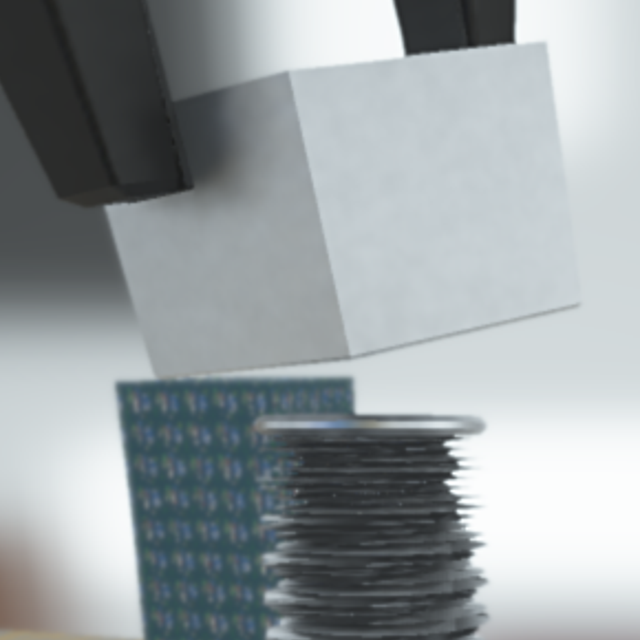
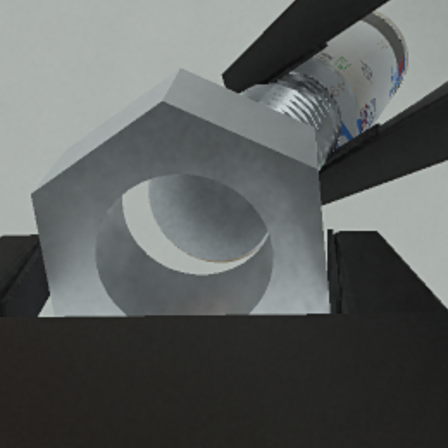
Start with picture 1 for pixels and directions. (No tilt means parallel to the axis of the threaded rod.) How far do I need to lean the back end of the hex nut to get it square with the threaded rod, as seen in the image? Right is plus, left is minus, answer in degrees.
11°

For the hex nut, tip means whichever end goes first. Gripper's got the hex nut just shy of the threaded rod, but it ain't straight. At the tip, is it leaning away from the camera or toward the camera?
Away

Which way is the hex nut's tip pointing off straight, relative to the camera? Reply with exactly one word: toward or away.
away

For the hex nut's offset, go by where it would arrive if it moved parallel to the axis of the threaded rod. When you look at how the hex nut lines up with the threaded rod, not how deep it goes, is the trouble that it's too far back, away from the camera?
No

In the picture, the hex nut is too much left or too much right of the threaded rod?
Too much right

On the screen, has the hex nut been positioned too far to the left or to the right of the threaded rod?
It has been positioned too far to the right.

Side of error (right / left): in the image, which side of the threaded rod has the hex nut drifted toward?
Right
